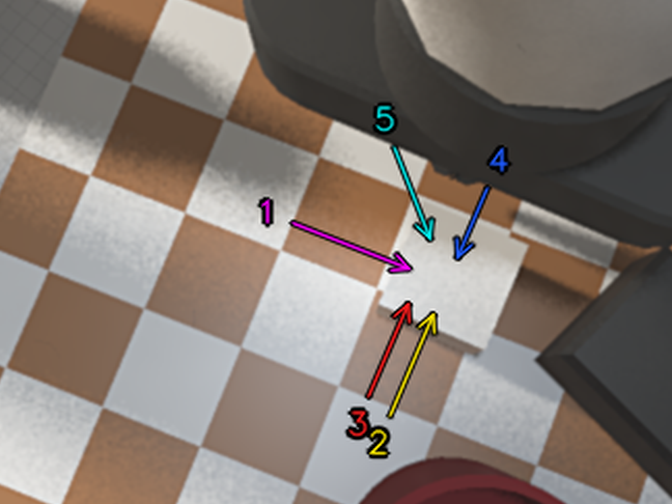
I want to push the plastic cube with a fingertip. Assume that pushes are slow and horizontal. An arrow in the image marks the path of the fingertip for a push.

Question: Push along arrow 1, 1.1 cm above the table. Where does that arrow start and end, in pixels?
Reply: From [292, 223] to [409, 268]

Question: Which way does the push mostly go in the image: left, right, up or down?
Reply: right

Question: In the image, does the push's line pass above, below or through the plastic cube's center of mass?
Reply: Through it

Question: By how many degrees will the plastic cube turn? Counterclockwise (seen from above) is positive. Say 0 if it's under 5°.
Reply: 0
